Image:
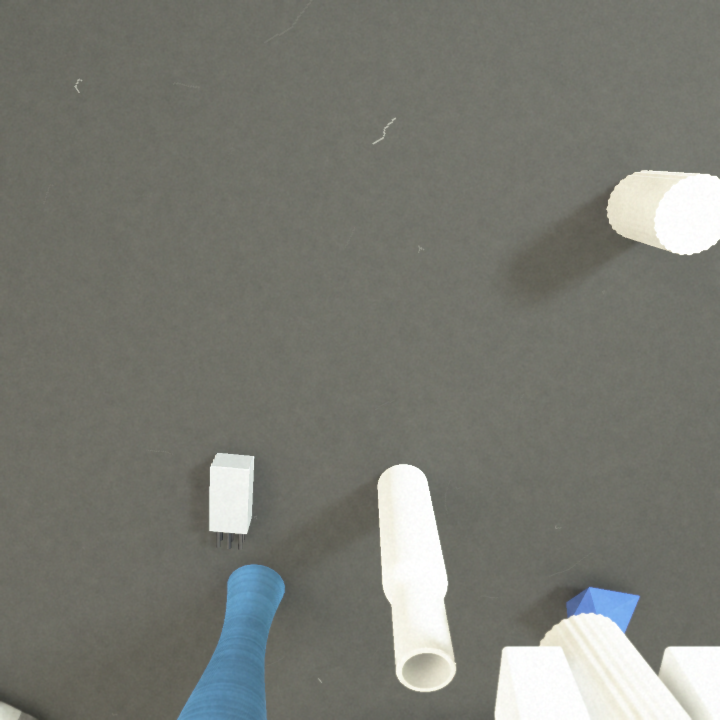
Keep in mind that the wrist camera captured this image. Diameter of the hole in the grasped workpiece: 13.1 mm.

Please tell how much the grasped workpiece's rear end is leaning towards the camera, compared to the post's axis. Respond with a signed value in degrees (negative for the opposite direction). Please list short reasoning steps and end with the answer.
Leading end at (579, 651)
10 mm back along its center line: (609, 697)
If it were straight, that would be at (601, 702)
The difference has a component of 1.8 px closer to the camera
At about 4.12 px/mm, that's 1.8 / 4.12 = 0.4 mm
Its rear end leans asin(0.4 / 10) = 2° that way, so its leading end points farther from the camera
Final answer: 2
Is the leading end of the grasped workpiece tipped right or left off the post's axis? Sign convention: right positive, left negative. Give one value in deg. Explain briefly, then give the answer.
Leading end at (579, 651)
10 mm back along its center line: (609, 697)
If it were straight, that would be at (601, 702)
The difference has a component of 9.2 px right
At about 6.07 px/mm, that's 9.2 / 6.07 = 1.5 mm
Its rear end leans asin(1.5 / 10) = 9° that way, so its leading end points left
Final answer: -9
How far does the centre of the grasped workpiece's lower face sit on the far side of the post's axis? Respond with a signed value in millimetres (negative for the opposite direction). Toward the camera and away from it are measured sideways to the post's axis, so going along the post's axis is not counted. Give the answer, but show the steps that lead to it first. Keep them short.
Leading end at (579, 651), post at (426, 671)
Gap along the axis ≈ 5.0 mm
Pushed straight on, it lands at (569, 629)
Its miss has a component of 10.9 px closer to the camera
Scale that way ≈ 3.74 px/mm
Offset = 10.9 / 3.74 = 2.9 mm
Final answer: -2.9
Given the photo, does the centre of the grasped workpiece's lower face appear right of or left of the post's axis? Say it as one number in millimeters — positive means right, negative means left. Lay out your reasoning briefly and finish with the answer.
Leading end at (579, 651), post at (426, 671)
Gap along the axis ≈ 5.0 mm
Pushed straight on, it lands at (569, 629)
Its miss has a component of 149.3 px right
Scale that way ≈ 5.08 px/mm
Offset = 149.3 / 5.08 = 29.4 mm
Final answer: 29.4
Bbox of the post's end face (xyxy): [396, 648, 455, 692]
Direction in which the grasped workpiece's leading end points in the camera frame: [-0.13, -0.27, 0.95]
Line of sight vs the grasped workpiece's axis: 51 deg
